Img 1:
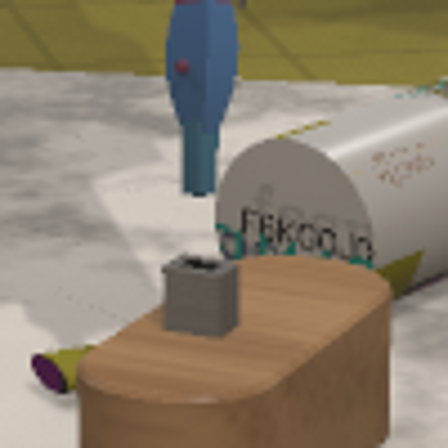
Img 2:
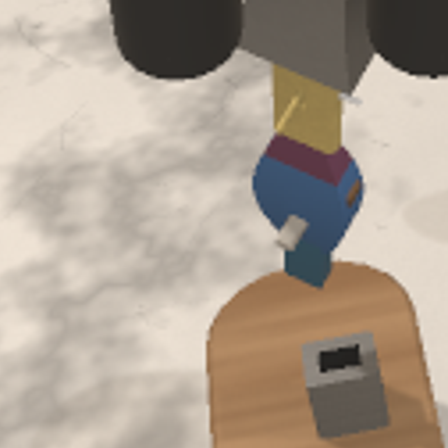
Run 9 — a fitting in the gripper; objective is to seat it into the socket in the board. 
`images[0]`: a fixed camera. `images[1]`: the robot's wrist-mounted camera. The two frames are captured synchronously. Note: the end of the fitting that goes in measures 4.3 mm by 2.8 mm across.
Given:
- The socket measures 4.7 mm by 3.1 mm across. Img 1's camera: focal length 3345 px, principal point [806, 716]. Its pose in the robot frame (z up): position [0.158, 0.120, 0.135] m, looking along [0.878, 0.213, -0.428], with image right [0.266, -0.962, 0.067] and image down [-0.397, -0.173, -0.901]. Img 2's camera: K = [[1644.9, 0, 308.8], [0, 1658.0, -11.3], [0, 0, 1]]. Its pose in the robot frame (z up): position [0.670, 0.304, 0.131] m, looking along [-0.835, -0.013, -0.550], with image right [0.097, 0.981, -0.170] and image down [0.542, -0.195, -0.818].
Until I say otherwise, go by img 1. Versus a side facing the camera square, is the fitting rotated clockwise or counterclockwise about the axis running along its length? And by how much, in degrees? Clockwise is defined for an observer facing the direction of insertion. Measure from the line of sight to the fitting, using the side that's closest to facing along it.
Hard to tell from this view: somewhere between 3.0 deg counterclockwise and 63.0 deg counterclockwise. I'd look again from closer, or from another side.
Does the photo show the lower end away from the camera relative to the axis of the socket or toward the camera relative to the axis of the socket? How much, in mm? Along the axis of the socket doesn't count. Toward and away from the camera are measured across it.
Toward, 3.5 mm
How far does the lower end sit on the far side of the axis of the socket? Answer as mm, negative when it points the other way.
-3.5
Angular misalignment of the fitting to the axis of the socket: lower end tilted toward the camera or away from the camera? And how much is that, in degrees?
Toward, 21.2 deg
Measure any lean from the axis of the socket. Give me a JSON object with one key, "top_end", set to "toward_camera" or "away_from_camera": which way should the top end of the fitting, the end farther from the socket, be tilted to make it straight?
{"top_end": "toward_camera"}
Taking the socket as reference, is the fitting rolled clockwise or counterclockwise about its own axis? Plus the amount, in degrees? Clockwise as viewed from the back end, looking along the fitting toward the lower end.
Clockwise, 34.4 deg
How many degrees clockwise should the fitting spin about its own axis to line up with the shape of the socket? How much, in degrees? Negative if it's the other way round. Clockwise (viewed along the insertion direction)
-34.4
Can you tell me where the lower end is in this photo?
[198, 195]
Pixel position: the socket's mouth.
[201, 264]
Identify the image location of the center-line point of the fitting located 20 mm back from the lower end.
[202, 35]
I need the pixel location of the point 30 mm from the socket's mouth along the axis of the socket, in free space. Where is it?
[198, 35]
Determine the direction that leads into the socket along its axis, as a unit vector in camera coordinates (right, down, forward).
[-0.07, 0.90, 0.43]
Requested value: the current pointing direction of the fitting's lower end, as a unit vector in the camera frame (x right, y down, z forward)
[-0.03, 1.00, 0.07]
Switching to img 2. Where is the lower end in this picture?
[308, 271]
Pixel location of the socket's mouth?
[339, 358]
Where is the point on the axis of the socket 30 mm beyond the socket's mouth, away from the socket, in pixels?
[291, 149]
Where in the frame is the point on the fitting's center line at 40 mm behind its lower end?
[307, 61]
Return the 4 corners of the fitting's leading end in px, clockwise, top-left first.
[296, 253], [332, 269], [320, 290], [285, 274]
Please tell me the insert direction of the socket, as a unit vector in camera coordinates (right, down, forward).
[0.17, 0.82, 0.55]
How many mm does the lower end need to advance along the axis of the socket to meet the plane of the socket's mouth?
10.4 mm
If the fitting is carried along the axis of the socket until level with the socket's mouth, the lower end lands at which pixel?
[324, 339]
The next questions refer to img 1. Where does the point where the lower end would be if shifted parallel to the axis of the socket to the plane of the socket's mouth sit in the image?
[199, 273]
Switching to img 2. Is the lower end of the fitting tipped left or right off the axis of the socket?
Left
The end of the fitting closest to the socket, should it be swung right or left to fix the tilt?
It should be swung right.
